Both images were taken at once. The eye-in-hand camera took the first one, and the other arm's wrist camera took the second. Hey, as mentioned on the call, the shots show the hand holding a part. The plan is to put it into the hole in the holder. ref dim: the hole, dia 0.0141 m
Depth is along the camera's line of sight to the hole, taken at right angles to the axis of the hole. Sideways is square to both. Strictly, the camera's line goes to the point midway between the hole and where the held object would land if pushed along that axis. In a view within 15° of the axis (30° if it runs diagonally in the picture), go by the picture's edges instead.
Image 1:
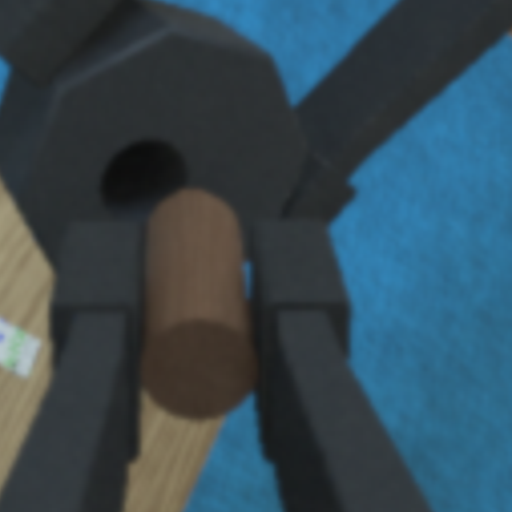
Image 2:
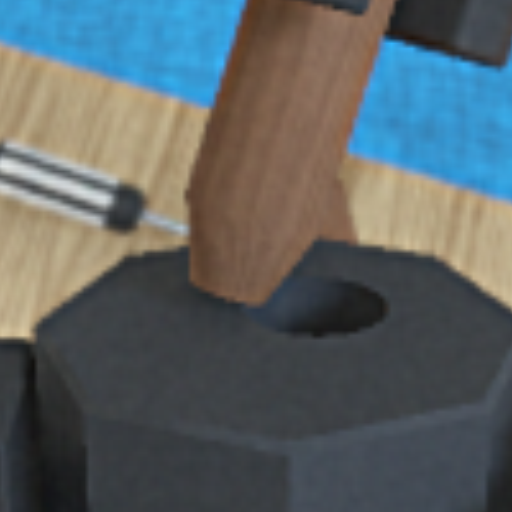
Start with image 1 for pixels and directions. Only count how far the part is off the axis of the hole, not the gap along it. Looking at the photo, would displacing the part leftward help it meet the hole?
Yes
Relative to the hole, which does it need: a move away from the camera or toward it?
toward
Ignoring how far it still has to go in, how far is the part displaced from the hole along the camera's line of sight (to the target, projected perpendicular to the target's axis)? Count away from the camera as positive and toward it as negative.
+8.3 mm
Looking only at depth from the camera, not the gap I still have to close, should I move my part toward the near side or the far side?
Toward the near side.
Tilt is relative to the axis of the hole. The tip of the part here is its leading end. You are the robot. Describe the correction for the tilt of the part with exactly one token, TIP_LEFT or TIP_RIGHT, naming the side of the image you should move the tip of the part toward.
TIP_LEFT
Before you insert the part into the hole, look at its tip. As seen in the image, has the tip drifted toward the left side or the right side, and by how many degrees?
The right side, 16 degrees
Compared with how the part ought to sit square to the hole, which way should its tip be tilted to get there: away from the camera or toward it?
Toward it
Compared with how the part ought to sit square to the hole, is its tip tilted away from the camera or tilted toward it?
Away from the camera
